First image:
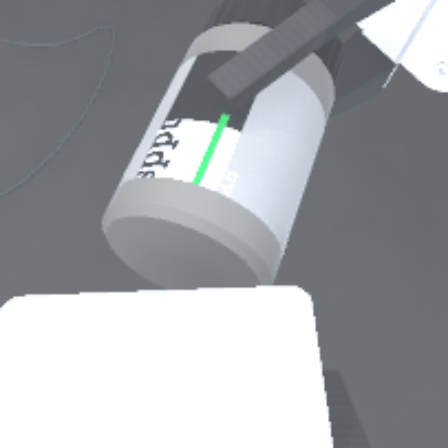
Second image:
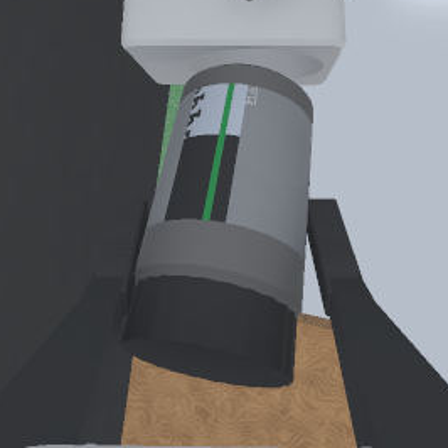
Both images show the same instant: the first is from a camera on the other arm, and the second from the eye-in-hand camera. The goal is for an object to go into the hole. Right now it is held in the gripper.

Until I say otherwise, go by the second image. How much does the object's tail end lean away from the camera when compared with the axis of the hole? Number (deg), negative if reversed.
-25.4
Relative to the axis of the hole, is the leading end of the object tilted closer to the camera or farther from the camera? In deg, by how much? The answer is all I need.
25.4° farther
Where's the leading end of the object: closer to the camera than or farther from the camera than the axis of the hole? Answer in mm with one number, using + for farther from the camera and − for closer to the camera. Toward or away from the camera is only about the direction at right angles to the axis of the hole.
-6.1
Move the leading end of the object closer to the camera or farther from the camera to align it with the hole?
Farther
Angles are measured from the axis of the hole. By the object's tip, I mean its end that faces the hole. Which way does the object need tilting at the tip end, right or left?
Left
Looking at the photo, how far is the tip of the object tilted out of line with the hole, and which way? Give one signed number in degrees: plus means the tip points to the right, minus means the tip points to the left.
7.2°
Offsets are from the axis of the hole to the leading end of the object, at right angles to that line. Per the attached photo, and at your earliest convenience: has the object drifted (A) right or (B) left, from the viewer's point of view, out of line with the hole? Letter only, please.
B
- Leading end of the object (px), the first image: (181, 263)
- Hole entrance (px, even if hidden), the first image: (156, 318)
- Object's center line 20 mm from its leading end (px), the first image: (211, 191)
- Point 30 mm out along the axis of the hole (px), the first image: (150, 185)
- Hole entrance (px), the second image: (254, 67)
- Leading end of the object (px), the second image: (247, 101)
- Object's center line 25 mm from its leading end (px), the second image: (235, 175)
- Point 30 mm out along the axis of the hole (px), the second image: (254, 162)
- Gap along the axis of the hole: 12.2 mm
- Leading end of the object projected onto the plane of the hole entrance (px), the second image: (247, 62)
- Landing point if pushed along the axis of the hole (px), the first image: (185, 319)
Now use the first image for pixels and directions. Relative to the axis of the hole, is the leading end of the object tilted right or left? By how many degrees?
24.6° left
